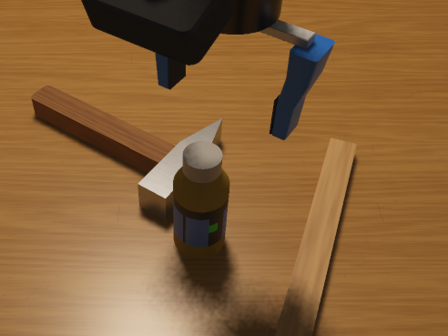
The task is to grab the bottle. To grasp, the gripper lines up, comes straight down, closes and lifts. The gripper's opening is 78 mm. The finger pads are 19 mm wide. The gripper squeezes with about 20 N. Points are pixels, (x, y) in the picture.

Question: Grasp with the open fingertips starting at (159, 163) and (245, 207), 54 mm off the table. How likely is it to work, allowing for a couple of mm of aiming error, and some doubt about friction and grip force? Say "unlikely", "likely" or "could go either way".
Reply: likely
